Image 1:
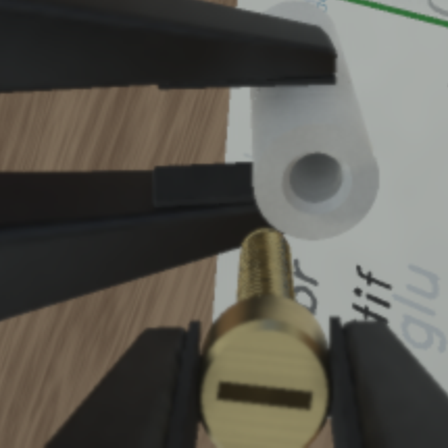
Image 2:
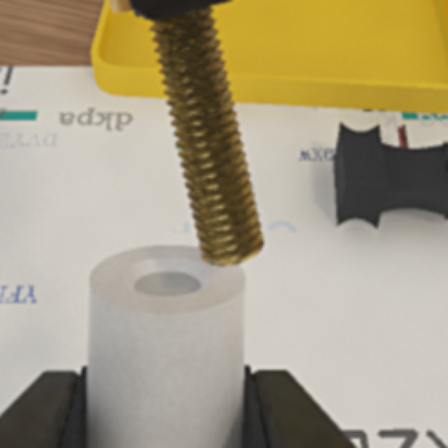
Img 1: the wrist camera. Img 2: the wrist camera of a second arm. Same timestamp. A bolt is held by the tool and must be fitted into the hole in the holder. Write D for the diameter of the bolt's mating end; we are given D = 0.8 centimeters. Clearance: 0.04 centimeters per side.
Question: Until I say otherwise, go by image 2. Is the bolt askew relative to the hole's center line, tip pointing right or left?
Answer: right
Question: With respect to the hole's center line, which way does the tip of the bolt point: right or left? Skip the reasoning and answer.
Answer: right
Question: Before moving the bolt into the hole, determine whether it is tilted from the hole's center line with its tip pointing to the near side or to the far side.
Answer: far side
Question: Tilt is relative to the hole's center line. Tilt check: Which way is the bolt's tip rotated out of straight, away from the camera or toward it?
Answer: The tip is rotated 3° away from the camera.
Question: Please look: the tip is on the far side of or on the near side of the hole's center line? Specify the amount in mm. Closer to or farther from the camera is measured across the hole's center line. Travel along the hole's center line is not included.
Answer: 7.8 mm to the near side
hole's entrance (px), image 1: (317, 182)
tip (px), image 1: (265, 253)
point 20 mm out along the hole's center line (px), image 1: (330, 261)
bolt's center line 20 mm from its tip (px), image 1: (265, 314)
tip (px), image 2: (233, 250)
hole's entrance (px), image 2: (167, 275)
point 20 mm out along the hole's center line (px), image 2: (170, 124)
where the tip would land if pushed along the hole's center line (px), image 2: (232, 305)
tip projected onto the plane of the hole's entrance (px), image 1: (264, 227)
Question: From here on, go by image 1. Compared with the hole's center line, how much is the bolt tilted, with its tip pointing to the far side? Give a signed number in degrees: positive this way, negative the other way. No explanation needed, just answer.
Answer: 14
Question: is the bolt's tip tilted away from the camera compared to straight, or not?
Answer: yes
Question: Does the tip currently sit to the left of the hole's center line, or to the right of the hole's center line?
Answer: left
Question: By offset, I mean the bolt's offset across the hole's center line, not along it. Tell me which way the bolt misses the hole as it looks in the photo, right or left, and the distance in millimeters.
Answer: Left, 9.2 millimeters
